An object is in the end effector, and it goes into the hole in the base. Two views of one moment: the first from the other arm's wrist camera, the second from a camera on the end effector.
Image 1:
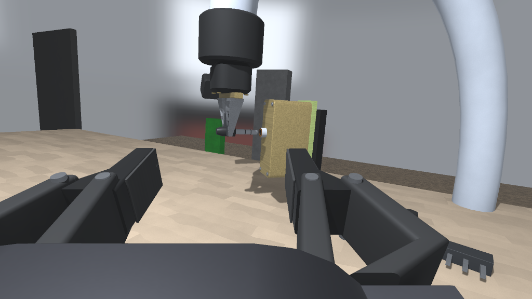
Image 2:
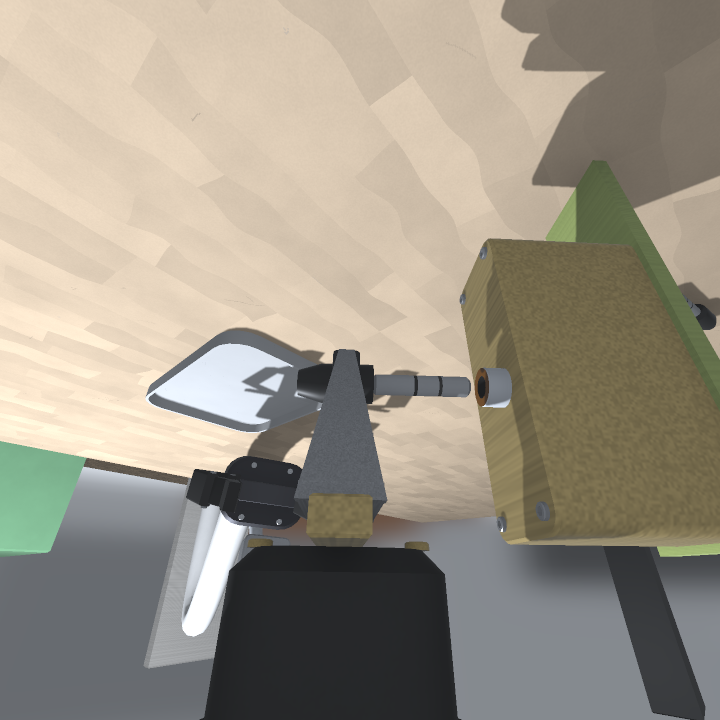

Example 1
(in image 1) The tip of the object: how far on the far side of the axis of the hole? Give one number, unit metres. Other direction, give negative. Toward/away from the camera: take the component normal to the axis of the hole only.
+0.0001
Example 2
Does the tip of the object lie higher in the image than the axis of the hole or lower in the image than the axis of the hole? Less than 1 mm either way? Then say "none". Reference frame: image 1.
none
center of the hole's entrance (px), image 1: [260, 132]
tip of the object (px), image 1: [257, 132]
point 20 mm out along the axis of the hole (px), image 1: [245, 132]
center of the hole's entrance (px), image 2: [481, 387]
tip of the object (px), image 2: [468, 387]
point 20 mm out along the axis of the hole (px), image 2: [417, 385]
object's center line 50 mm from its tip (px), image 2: [307, 382]
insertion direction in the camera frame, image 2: [1.00, 0.03, 0.04]
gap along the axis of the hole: 0.0041 m
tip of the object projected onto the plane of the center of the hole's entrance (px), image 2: [481, 387]
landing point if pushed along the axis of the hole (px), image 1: [260, 132]
